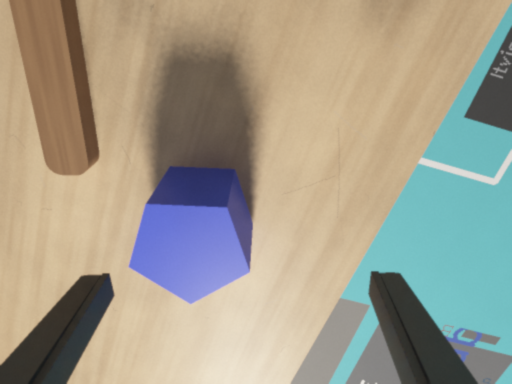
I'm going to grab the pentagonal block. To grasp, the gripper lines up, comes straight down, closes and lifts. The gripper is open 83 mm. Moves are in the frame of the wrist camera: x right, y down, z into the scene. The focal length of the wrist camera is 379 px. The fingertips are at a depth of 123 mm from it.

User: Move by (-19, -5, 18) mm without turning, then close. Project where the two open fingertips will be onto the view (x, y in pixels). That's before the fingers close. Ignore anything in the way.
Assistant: (80, 259) and (302, 257)

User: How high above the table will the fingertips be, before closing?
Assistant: 40 mm

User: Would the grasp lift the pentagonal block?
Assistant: No
